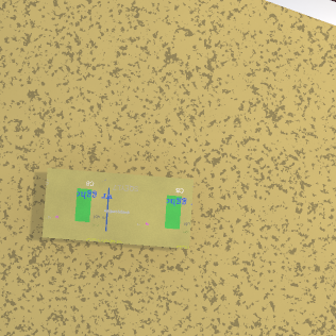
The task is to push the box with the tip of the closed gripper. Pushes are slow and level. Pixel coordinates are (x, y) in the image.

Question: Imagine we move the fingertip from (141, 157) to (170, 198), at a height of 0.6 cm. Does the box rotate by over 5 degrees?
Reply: Yes.
